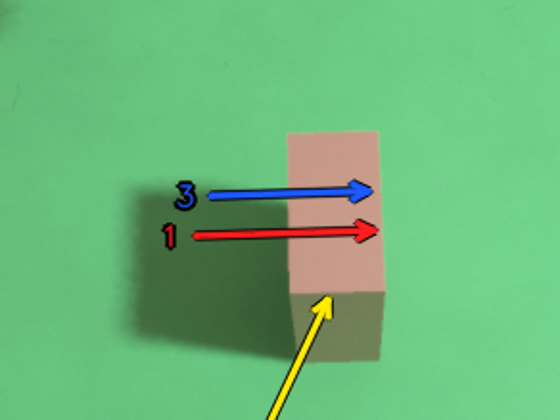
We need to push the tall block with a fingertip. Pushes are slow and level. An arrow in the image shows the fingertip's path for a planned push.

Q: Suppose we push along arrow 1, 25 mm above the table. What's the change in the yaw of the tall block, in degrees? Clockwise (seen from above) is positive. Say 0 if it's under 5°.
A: 60

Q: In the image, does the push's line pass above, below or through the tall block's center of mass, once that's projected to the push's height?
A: Above it

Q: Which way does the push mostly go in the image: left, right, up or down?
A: right

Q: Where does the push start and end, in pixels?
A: From (195, 235) to (373, 230)
